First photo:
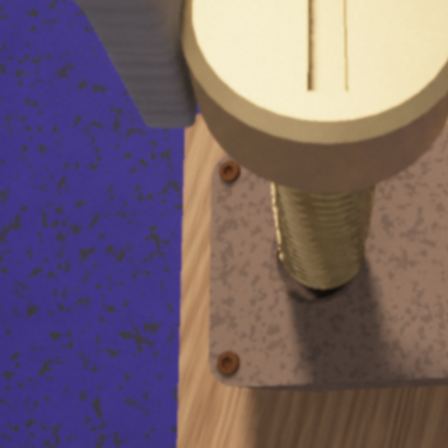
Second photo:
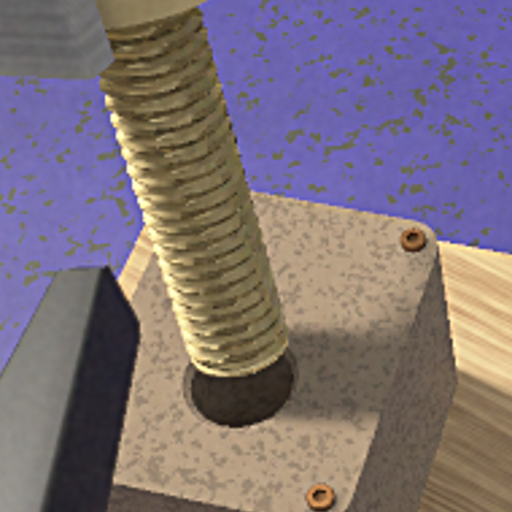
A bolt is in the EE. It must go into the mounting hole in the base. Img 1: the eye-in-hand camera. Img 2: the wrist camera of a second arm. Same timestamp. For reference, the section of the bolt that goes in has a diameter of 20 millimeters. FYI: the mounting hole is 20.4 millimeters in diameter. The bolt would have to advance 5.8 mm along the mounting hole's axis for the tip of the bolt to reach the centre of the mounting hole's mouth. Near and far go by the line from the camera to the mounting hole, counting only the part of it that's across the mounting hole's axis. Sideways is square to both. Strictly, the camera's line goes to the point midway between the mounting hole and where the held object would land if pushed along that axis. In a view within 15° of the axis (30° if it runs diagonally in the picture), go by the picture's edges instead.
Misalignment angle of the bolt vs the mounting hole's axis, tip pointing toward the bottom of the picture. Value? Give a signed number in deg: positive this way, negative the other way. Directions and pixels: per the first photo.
+17

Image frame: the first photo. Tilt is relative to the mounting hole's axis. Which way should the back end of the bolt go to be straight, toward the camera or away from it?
Away from the camera, by 10°.

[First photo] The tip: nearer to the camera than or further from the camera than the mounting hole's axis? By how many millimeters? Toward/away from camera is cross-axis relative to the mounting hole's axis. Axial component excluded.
3 mm nearer
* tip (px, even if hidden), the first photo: [322, 249]
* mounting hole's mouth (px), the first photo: [314, 255]
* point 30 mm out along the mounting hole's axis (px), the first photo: [270, 229]
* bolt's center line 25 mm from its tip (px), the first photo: [323, 206]
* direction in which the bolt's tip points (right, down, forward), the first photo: [-0.02, 0.44, 0.90]
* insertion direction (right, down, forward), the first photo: [0.28, 0.28, 0.92]
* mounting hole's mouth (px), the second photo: [240, 379]
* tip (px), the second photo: [240, 347]
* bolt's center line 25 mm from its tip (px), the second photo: [207, 239]
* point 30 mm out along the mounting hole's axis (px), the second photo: [204, 290]
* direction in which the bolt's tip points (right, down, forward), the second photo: [0.09, 0.74, 0.66]
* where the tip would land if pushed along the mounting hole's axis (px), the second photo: [246, 364]
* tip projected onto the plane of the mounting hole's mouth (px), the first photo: [330, 253]
